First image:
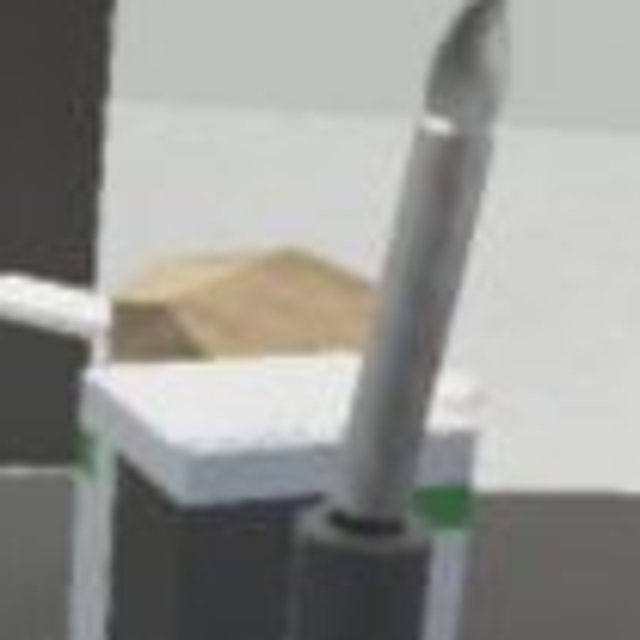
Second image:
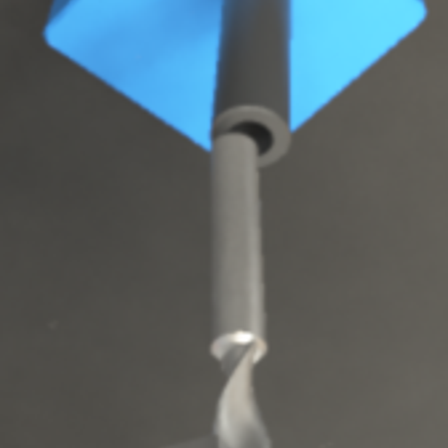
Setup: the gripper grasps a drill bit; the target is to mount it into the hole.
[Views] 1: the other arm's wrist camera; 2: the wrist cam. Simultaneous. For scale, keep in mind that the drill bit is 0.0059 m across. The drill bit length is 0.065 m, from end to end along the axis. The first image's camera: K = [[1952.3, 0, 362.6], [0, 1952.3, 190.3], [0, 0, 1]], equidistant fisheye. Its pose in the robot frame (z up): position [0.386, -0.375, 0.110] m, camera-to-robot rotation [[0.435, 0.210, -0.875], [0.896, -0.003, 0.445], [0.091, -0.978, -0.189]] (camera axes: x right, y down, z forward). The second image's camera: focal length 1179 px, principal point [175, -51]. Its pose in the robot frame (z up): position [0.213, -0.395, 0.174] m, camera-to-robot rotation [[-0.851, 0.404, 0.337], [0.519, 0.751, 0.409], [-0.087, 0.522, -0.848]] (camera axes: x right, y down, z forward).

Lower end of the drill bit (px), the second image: [233, 146]
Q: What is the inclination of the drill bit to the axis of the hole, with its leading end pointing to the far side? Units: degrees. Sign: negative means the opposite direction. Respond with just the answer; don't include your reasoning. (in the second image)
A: -7
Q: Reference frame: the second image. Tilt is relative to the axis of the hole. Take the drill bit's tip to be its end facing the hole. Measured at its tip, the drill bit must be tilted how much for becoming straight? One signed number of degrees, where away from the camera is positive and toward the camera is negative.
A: +7°
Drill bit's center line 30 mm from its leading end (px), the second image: [239, 358]
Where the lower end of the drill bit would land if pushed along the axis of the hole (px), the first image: [364, 531]
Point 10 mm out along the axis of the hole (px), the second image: [246, 194]
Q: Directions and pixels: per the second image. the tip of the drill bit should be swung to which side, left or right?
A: right
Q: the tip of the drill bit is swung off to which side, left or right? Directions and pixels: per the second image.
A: left
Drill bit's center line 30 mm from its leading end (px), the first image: [459, 114]
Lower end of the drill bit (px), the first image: [365, 512]
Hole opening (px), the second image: [249, 139]
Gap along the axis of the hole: 1.5 mm
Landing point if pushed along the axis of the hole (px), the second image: [233, 138]
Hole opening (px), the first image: [366, 521]
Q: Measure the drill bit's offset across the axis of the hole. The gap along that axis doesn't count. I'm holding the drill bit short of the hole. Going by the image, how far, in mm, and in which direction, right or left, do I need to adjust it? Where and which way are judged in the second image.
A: 2.0 mm, right
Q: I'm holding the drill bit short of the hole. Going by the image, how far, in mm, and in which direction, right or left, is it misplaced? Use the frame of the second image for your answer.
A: 2.0 mm, left
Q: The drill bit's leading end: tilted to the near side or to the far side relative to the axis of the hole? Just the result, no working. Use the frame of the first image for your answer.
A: Near side
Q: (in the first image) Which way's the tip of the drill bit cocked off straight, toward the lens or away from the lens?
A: Toward
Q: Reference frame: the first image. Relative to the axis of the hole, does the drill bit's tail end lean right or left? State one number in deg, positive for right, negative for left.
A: 7
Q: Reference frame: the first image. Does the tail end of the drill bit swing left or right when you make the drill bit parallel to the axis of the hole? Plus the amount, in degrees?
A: Left, 7 degrees
